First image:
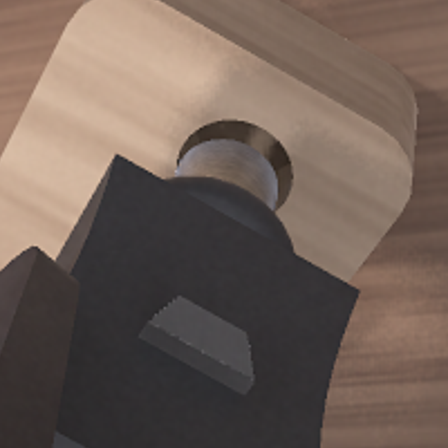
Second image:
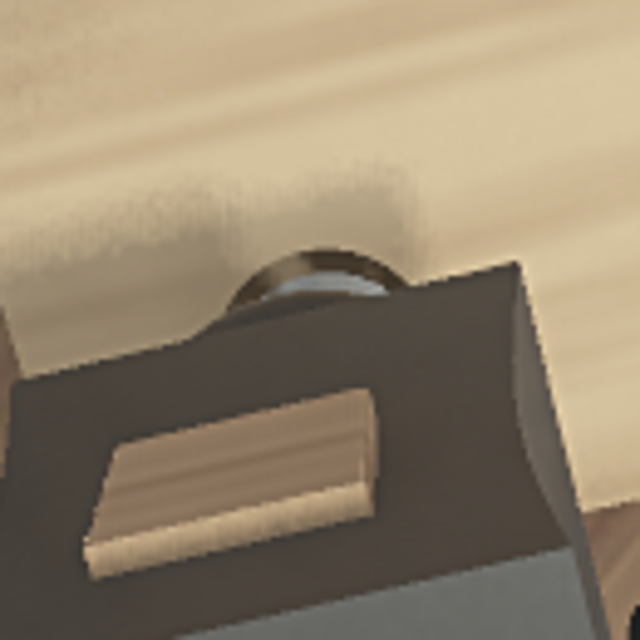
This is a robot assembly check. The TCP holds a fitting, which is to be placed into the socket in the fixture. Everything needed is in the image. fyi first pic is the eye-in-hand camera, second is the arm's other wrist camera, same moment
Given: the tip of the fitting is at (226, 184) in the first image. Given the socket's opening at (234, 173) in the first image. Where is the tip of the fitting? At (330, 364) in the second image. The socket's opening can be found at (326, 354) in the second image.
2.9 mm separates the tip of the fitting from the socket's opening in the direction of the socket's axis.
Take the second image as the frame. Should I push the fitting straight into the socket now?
Yes. It's lined up and straight, so guide it straight in.
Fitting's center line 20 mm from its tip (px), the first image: (197, 270)
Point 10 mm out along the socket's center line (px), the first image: (221, 212)
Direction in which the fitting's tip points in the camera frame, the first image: [0.22, -0.50, 0.84]
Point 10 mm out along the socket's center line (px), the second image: (322, 405)
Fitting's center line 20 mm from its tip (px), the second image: (321, 475)
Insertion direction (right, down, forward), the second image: [0.00, -0.29, 0.96]
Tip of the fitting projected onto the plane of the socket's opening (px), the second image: (331, 350)
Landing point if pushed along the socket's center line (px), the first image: (230, 173)
